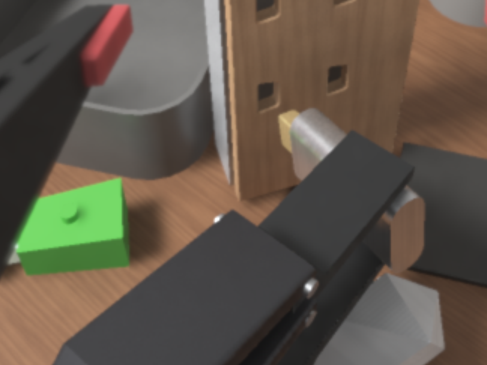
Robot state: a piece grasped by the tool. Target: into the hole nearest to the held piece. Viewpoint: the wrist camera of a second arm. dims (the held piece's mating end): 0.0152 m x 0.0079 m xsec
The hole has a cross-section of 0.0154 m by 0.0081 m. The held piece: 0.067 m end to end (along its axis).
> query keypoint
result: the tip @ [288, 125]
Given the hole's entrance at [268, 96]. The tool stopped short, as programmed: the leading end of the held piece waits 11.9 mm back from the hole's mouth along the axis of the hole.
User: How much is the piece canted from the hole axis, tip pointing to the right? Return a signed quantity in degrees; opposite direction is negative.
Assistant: -17
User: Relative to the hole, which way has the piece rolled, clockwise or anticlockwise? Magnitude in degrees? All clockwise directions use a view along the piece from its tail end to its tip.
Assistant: Anticlockwise, 3°
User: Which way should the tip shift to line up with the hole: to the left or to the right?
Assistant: Left
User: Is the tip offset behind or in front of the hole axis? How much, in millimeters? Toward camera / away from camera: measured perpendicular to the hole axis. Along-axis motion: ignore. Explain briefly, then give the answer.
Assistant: Tip at [288, 125], hole at [268, 96]
Gap along the axis ≈ 11.9 mm
Pushed straight in, it lands at [278, 103]
Its miss has a component of 10.0 px away from the viewer
Scale that way ≈ 1.65 px/mm
Offset = 10.0 / 1.65 = 6.1 mm
Answer: Behind, 6.1 mm
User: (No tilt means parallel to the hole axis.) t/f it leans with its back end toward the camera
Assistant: true
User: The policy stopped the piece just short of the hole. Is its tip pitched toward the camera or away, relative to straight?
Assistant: Its tip is pitched away from the camera.
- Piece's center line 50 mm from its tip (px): [373, 204]
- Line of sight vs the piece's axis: 50°
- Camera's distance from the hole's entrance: 27.4 cm
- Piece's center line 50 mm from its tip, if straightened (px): [337, 236]
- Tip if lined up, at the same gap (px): [278, 119]
